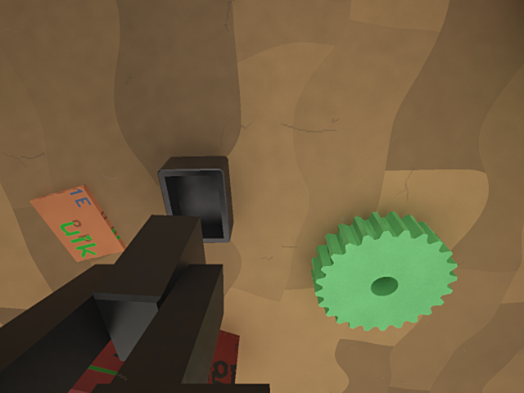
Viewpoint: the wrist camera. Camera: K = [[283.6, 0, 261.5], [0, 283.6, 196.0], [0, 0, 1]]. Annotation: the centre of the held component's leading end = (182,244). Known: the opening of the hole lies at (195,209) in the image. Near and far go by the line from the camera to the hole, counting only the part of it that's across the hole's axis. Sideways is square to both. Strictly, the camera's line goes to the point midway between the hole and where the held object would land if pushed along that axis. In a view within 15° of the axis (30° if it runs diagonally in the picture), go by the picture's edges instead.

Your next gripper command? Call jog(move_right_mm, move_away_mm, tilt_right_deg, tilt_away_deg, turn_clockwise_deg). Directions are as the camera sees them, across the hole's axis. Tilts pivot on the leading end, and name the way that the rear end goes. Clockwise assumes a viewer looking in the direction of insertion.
jog(-0.4, -4.7, 3, -2, -2)
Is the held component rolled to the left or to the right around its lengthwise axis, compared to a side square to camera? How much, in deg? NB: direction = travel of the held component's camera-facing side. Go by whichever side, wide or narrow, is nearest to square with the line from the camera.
28.2° left
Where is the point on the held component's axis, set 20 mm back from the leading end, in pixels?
(156,294)
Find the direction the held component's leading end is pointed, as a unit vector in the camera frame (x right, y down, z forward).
[0.07, -0.49, 0.87]
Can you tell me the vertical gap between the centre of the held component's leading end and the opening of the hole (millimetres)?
14
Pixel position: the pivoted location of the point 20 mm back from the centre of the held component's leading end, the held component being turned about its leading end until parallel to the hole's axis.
(160,294)
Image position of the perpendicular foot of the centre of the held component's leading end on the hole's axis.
(185,233)
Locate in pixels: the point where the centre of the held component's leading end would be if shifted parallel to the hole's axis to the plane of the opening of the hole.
(192,219)
